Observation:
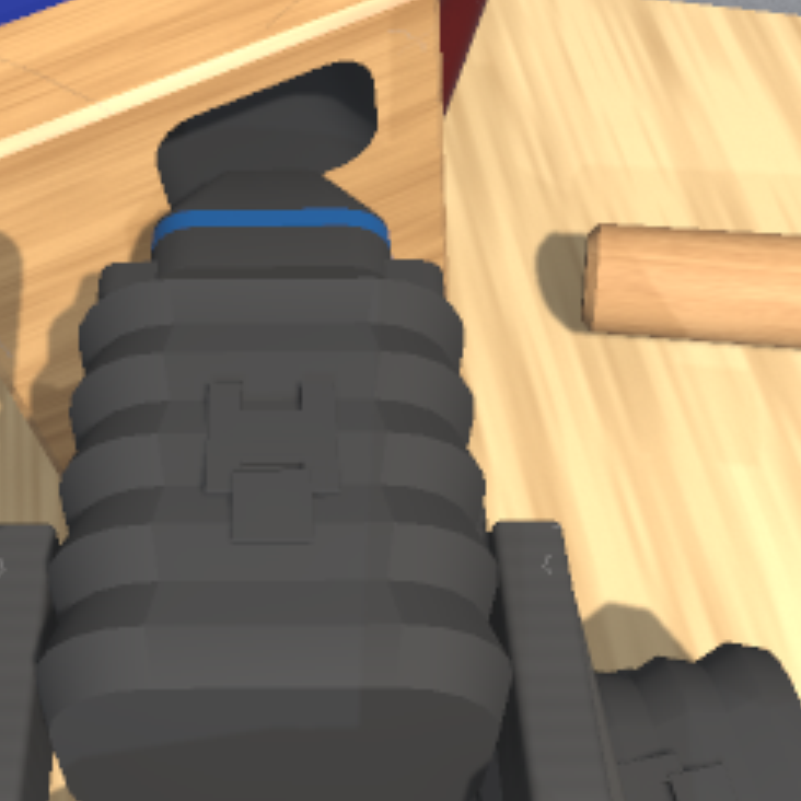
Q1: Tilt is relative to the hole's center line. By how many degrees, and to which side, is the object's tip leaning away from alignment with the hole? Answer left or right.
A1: 19 degrees, right

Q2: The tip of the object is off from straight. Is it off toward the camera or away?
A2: away

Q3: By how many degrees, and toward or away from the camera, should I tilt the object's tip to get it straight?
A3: 11 degrees, toward the camera.

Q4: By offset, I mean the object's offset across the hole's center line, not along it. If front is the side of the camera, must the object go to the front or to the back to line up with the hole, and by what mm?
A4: To the front, 6 mm.

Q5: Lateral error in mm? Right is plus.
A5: -3 mm

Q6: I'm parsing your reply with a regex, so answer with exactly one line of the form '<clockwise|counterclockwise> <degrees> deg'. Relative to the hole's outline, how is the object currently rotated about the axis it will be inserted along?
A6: clockwise 9 deg

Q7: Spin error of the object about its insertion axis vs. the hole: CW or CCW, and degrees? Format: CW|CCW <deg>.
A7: CW 9

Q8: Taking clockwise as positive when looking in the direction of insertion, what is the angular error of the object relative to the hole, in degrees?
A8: 9°
